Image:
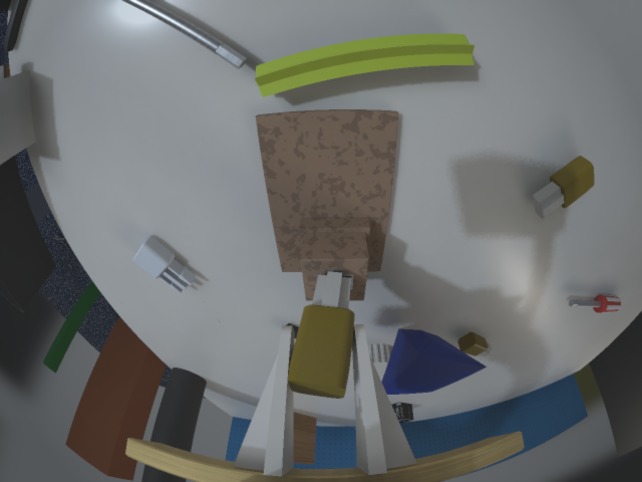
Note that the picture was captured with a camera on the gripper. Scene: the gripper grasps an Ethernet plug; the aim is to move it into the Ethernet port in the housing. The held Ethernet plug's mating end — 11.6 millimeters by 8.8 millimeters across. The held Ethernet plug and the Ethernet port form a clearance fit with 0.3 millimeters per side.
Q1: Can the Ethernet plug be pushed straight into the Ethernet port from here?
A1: No. Swing the Ethernet plug's tail end 7 deg right, pivoting on its tip. Move the Ethernet plug 3.0 mm away from the camera. Then guide it straight in.
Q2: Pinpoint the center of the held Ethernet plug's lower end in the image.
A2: (334, 282)
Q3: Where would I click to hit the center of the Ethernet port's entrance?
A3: (334, 282)
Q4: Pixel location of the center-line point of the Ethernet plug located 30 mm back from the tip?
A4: (321, 359)
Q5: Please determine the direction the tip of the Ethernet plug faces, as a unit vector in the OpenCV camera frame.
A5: [0.16, -0.64, 0.76]
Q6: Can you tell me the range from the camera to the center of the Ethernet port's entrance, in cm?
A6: 9.4 cm
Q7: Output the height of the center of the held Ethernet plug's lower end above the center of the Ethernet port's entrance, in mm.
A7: 2.4 mm
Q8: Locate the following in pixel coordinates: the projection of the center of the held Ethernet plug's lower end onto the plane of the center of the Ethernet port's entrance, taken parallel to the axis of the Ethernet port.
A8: (334, 277)
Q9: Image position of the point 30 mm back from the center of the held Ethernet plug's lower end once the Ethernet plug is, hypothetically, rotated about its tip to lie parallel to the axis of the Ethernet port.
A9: (334, 358)
